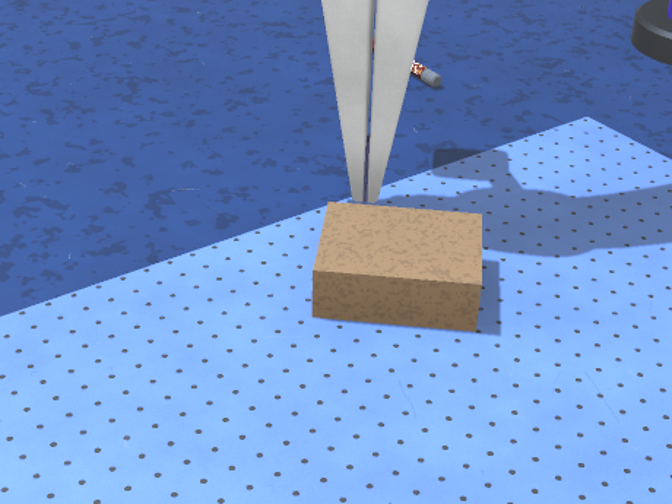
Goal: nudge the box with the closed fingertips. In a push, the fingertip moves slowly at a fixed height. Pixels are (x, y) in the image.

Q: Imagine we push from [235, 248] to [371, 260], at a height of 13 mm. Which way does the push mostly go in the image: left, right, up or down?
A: right

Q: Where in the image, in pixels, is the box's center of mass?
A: [399, 264]

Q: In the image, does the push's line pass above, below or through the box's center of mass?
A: Through it

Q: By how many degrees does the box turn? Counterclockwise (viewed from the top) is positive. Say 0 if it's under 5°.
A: 0
